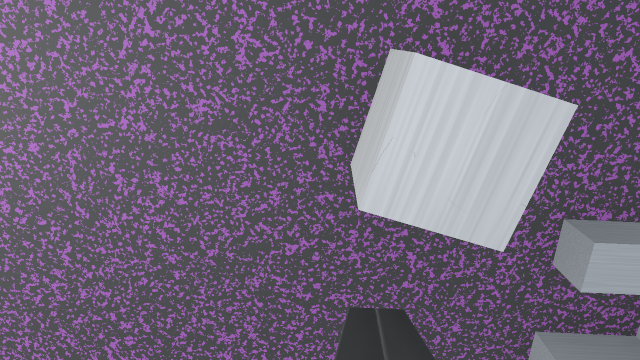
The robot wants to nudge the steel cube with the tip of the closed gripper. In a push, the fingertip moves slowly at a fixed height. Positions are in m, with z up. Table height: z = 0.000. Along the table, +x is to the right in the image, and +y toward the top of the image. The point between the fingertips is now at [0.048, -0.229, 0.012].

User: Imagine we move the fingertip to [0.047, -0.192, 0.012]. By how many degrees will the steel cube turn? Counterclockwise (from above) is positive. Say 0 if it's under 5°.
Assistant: -10

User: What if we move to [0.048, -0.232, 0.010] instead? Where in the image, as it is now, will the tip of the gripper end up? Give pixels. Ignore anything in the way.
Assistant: [373, 327]

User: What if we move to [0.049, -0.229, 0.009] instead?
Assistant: [378, 314]
